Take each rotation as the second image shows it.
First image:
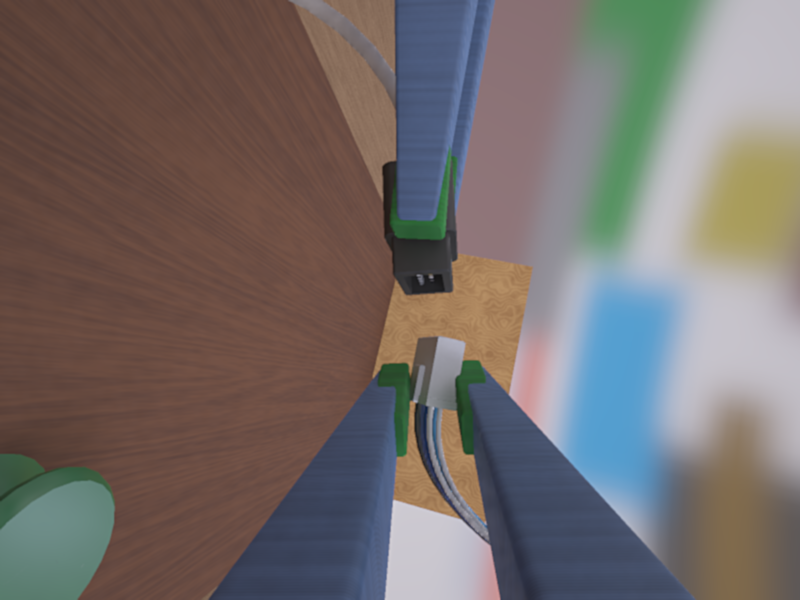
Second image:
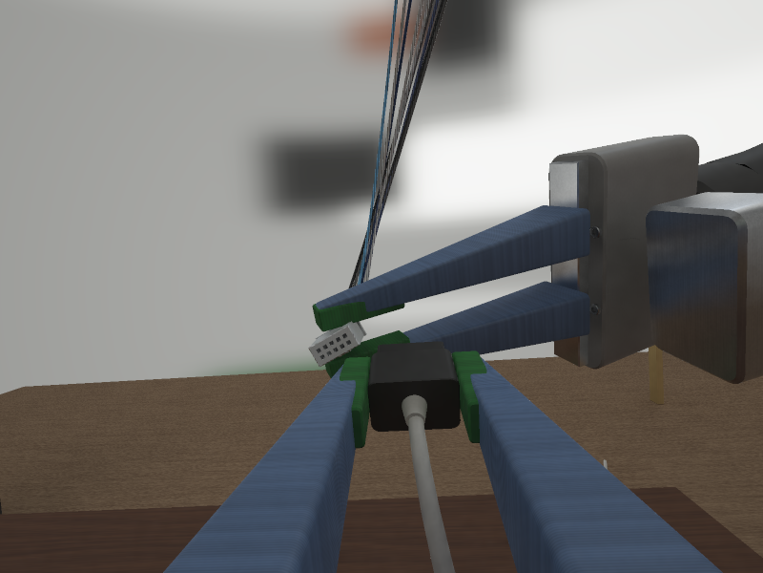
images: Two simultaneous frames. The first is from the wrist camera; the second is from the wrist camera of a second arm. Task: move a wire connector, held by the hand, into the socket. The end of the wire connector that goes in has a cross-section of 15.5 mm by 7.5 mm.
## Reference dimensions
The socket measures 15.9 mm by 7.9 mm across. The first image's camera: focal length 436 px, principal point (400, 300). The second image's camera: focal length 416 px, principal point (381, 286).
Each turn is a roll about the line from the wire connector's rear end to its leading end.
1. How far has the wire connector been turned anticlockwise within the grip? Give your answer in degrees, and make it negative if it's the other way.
+22
